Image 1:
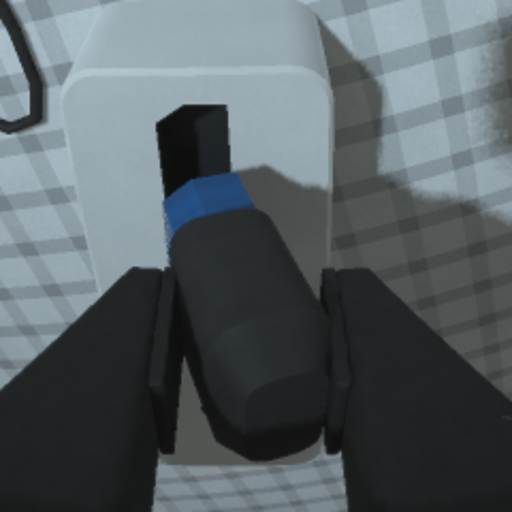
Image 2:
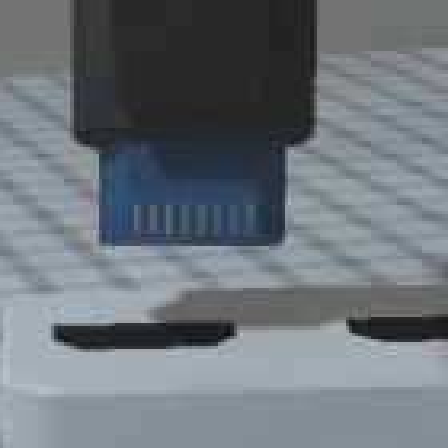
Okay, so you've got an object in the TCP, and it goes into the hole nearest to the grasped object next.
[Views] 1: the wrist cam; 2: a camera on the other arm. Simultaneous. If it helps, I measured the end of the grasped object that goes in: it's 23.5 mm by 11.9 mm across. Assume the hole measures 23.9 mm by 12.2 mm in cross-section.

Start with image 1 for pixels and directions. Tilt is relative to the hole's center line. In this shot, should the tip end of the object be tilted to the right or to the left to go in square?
It should be tilted to the right.
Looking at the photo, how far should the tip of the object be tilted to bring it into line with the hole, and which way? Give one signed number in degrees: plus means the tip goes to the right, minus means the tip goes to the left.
18°
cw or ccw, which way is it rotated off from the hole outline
cw
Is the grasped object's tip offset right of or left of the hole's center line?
Right
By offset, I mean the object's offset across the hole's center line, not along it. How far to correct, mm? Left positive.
2.1 mm
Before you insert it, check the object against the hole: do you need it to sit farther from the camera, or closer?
Closer
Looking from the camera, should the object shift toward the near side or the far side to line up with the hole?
Near side
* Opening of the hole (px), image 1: (195, 162)
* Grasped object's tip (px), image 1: (200, 232)
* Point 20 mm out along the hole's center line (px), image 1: (186, 240)
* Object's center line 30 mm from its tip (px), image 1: (262, 370)
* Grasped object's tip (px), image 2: (191, 242)
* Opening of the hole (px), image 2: (144, 335)
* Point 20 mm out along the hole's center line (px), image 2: (144, 175)
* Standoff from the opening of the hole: 11.4 mm
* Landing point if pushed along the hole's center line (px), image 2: (190, 331)
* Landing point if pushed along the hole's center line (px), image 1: (204, 189)
